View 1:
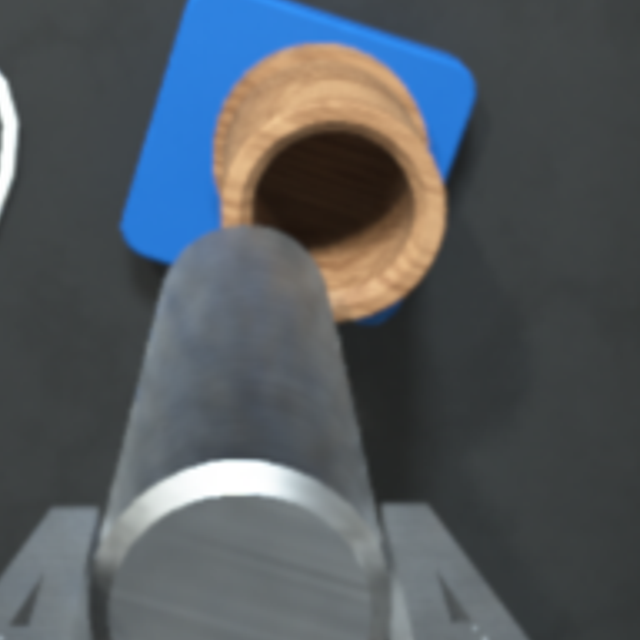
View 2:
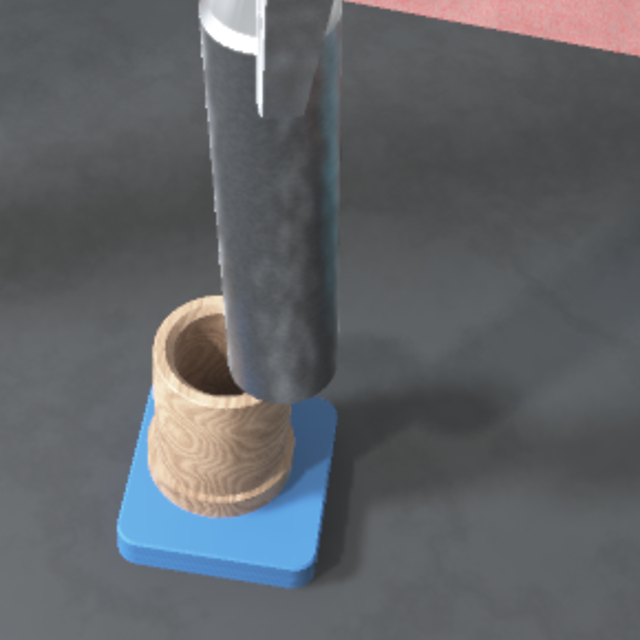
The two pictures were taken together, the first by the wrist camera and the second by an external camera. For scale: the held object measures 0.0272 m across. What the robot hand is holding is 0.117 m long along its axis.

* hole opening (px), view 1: (333, 215)
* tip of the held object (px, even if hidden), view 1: (245, 306)
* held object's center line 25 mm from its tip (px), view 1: (244, 346)
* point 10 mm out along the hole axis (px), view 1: (337, 231)
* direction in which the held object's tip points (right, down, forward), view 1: [-0.02, -0.26, 0.97]
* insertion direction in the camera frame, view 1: [-0.03, -0.34, 0.94]
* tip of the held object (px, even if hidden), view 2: (283, 363)
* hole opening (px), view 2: (225, 349)
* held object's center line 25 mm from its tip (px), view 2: (281, 301)
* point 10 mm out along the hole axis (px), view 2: (226, 325)
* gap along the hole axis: 1.11 cm
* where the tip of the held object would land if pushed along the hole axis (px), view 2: (280, 390)
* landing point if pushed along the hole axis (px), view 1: (244, 285)

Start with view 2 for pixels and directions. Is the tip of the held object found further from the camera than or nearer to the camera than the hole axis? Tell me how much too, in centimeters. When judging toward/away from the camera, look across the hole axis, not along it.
1.19 cm nearer

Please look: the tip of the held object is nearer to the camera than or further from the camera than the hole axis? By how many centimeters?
1.19 cm nearer

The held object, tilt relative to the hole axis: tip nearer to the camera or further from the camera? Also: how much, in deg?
1° further

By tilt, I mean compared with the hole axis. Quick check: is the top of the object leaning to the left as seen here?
Yes.

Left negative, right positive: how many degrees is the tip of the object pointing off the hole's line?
5°

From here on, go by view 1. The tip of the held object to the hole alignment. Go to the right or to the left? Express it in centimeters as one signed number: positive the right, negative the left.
1.61

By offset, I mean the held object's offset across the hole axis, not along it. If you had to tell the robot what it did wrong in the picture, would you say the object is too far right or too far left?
I'd say it's too far left.
